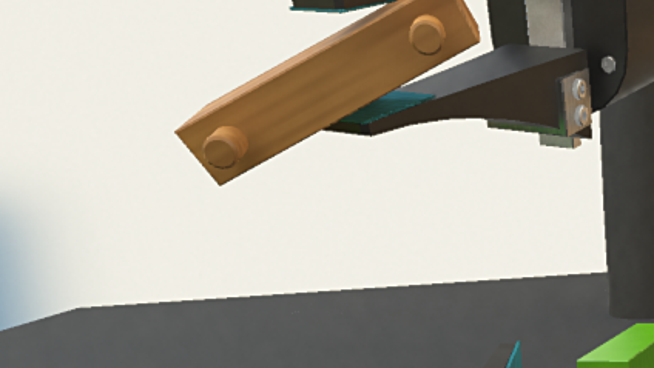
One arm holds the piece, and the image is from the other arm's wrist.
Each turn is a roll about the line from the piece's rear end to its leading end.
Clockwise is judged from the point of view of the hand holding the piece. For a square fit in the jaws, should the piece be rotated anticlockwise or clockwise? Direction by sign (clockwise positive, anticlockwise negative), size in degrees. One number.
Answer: -24
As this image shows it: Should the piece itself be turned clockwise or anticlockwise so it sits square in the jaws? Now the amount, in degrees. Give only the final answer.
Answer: clockwise, 24°
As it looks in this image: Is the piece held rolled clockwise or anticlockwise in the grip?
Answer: anticlockwise
